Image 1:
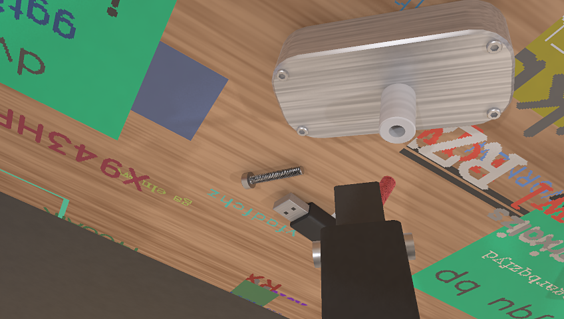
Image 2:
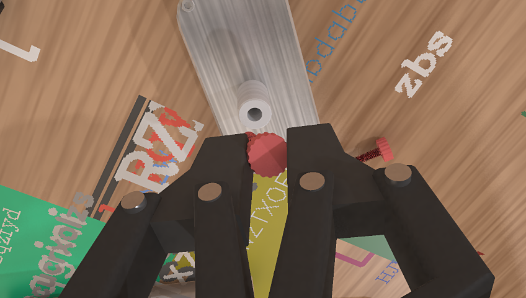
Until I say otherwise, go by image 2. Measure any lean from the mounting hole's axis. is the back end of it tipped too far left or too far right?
right

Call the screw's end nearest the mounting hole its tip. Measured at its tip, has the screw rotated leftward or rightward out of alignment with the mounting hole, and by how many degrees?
Leftward, 10°

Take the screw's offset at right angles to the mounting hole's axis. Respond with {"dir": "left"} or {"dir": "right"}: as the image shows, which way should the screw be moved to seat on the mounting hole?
{"dir": "right"}

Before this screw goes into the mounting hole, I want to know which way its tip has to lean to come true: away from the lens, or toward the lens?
Toward the lens

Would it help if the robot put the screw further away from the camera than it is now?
Yes
